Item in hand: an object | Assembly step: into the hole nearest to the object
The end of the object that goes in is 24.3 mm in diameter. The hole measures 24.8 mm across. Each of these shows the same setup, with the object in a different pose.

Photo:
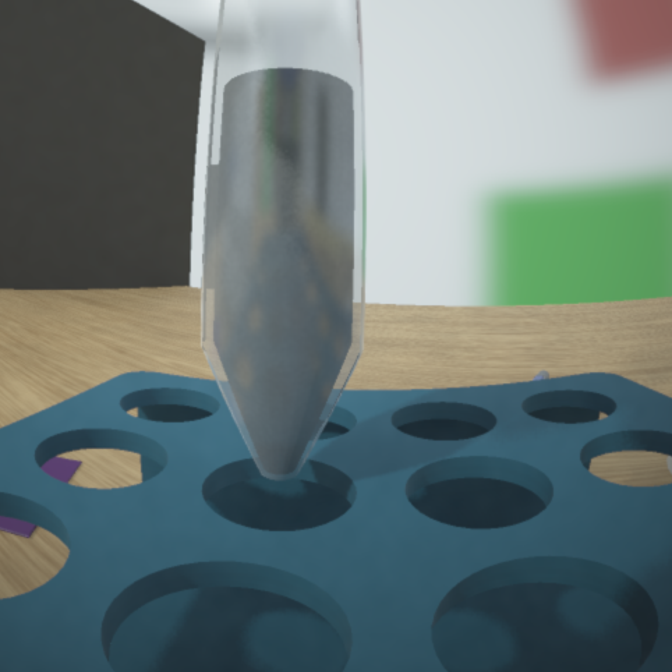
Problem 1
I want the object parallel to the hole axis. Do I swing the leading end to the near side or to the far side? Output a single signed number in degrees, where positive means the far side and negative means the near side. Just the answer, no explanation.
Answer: 0

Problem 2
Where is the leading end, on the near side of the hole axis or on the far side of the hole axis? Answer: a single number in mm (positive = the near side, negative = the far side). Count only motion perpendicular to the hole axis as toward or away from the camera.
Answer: 0

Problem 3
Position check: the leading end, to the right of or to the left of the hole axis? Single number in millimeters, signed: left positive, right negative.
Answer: 0

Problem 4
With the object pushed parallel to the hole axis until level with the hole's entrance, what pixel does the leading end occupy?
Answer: [279, 488]

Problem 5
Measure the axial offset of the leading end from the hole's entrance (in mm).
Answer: 3 mm

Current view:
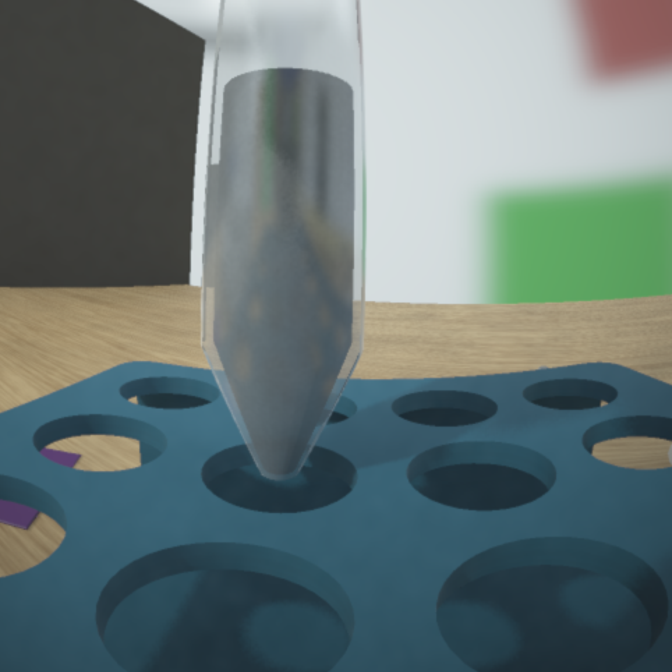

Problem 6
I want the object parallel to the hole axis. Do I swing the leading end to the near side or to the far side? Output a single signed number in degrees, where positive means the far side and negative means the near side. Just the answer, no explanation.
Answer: 0

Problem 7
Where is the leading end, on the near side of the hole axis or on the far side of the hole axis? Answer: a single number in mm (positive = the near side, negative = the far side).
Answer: 0

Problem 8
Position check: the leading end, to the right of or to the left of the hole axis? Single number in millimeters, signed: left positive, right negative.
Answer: 0

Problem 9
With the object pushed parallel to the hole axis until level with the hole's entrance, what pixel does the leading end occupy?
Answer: [279, 472]

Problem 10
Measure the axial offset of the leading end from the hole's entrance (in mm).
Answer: 0 mm
